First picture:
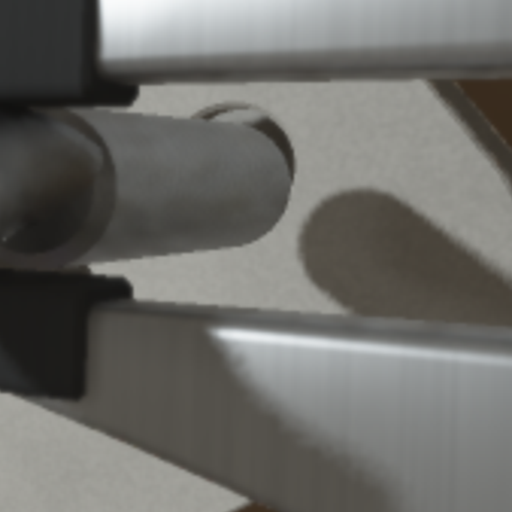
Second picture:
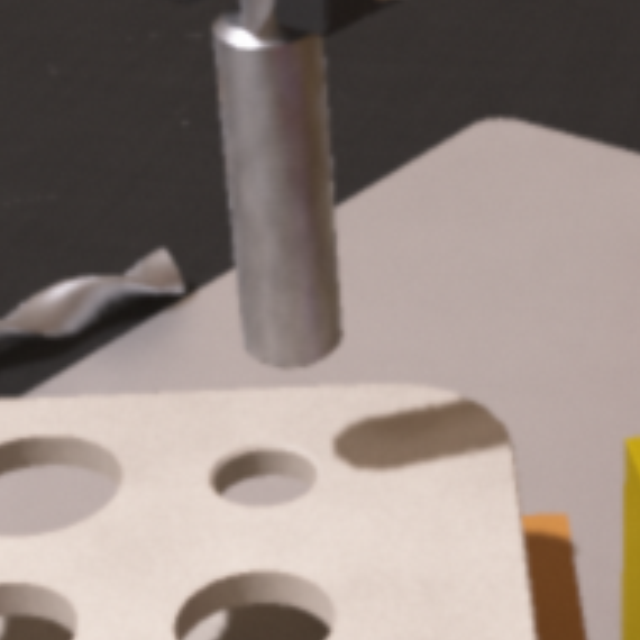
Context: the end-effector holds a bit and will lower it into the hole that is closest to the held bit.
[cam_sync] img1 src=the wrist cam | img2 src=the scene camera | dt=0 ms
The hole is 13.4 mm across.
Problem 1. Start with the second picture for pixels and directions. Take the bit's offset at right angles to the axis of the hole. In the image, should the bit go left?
Yes

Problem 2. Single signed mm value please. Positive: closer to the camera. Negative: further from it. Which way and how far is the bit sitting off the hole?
-2.0

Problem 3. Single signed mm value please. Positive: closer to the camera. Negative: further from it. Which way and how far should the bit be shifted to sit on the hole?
2.0

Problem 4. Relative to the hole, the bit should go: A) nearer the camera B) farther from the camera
A

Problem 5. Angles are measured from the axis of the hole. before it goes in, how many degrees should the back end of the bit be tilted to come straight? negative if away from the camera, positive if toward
-2.2°

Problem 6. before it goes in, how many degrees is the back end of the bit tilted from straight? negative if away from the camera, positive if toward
+2.2°

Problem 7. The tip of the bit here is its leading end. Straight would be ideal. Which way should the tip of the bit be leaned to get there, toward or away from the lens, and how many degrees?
Toward the lens, 2.2°
